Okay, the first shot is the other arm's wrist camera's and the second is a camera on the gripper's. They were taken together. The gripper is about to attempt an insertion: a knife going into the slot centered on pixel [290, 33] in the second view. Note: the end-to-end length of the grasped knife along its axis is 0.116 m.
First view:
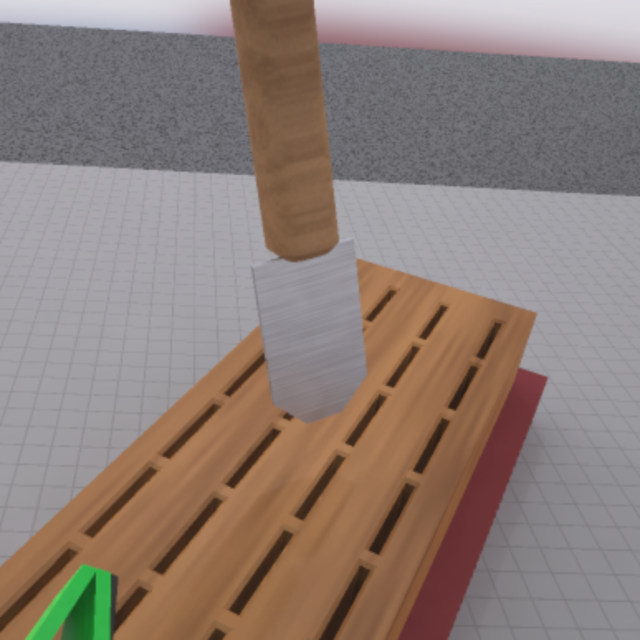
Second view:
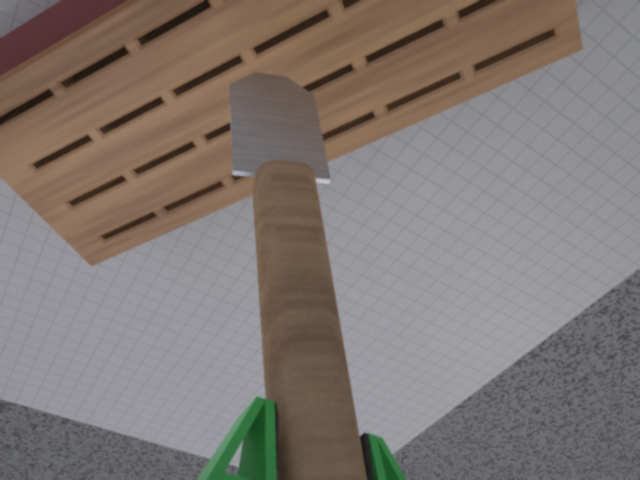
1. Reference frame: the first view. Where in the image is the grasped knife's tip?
x=323, y=417
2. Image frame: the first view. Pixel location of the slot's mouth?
x=321, y=483
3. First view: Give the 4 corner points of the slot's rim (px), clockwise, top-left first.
x=337, y=451, x=346, y=455, x=303, y=518, x=294, y=513
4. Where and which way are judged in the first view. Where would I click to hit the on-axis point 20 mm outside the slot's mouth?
x=334, y=417
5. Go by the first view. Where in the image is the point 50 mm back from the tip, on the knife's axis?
x=298, y=217
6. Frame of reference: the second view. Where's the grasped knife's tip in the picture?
x=270, y=75
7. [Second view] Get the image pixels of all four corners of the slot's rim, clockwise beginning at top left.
x=252, y=48, x=326, y=9, x=330, y=17, x=256, y=55
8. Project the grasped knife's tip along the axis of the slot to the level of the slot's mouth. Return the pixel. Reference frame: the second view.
x=272, y=62
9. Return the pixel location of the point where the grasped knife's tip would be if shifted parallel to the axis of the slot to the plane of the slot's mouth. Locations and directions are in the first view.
x=317, y=453
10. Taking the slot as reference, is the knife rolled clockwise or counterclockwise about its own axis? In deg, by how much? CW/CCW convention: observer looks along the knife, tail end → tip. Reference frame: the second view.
clockwise, 39°
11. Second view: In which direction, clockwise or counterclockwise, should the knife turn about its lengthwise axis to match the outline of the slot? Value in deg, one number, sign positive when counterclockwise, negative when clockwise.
39
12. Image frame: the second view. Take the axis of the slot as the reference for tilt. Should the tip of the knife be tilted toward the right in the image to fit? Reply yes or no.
yes
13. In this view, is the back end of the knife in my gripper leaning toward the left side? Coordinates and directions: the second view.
No
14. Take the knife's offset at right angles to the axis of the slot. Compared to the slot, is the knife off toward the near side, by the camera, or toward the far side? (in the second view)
Toward the far side, 9.5 mm.
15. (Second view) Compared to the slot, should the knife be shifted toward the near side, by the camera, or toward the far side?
Toward the near side, 9.5 mm.
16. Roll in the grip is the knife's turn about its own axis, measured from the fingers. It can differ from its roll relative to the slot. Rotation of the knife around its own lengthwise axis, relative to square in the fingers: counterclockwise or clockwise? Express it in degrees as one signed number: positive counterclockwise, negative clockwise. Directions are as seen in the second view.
17
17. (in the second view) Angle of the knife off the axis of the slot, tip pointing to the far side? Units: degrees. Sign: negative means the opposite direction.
-14
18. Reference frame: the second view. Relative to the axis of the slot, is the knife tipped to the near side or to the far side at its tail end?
far side
